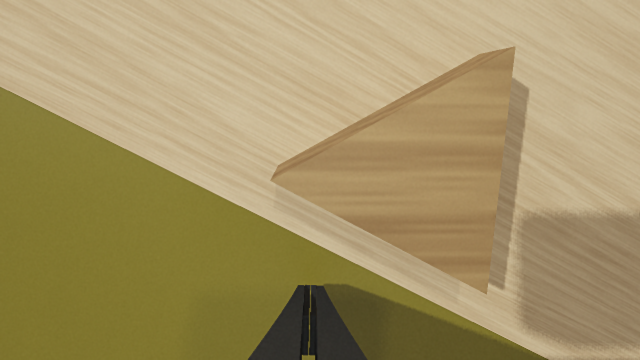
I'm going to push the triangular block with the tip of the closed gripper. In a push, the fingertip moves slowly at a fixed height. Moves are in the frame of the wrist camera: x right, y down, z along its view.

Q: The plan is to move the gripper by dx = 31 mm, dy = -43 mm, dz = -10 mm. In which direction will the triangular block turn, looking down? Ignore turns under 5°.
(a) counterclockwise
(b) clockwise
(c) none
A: c
